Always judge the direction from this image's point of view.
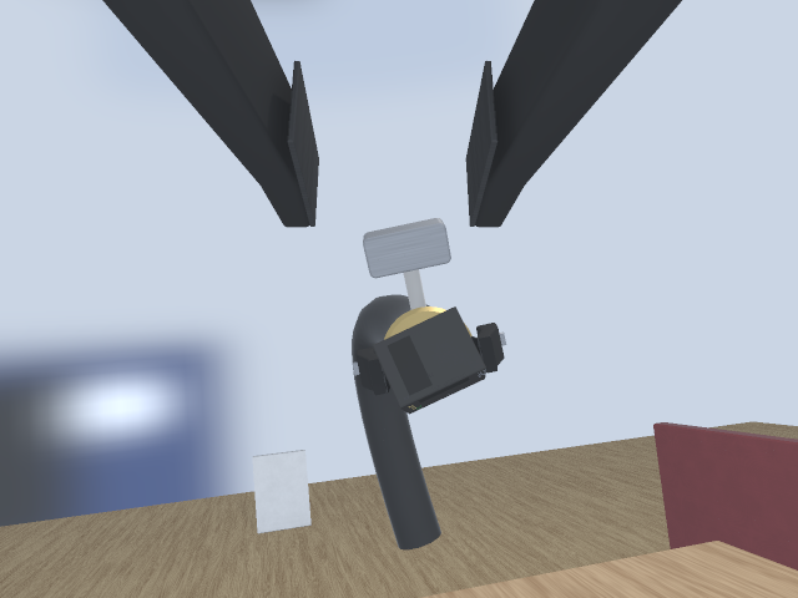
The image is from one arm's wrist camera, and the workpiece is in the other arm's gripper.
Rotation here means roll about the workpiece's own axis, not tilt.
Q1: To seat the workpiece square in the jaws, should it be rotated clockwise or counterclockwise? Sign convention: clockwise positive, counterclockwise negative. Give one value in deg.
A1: 13

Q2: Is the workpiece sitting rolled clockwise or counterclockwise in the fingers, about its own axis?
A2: Counterclockwise
